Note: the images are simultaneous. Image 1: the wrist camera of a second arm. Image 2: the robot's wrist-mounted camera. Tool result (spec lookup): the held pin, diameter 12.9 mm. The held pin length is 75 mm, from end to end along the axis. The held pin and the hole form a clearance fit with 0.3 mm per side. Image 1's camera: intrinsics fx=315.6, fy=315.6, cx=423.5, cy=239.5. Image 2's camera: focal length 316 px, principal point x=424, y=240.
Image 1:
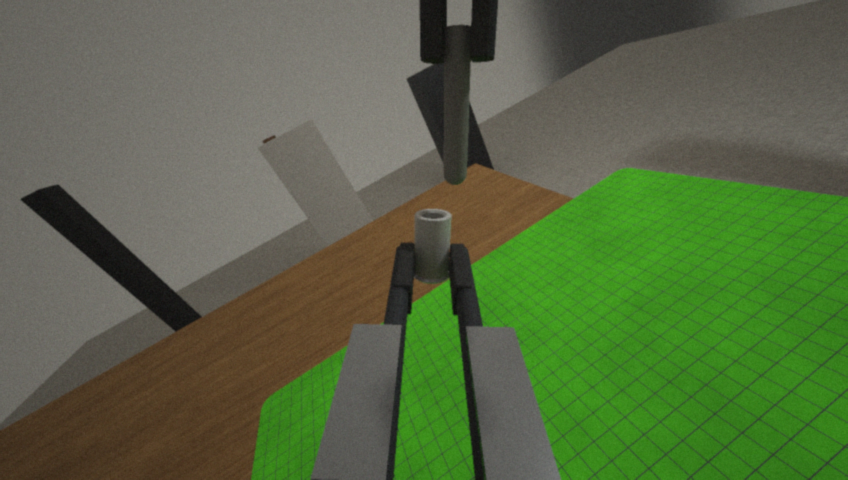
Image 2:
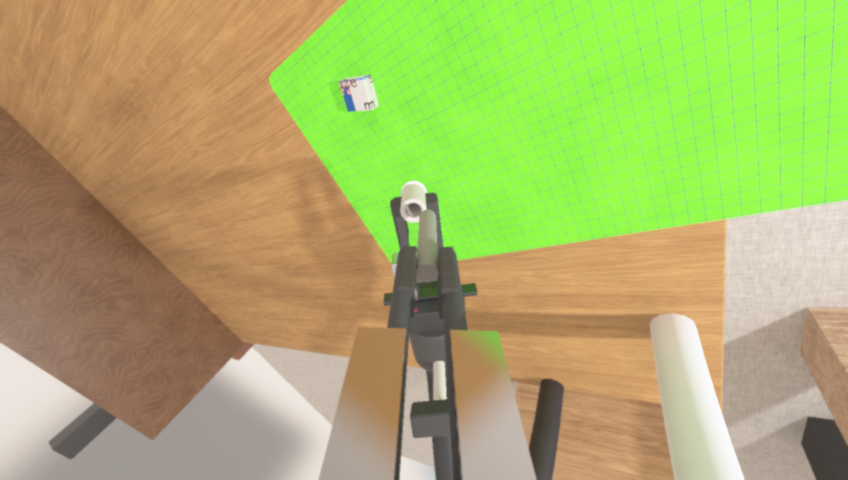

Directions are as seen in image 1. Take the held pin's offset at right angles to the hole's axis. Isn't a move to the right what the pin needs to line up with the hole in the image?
No

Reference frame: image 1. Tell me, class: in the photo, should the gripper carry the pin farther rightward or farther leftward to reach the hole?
It should carry it farther leftward.

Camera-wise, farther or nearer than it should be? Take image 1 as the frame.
Farther

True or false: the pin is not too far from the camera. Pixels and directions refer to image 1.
False

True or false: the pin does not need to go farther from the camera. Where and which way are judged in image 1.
True

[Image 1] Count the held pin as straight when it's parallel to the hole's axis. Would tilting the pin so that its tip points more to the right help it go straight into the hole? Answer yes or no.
no
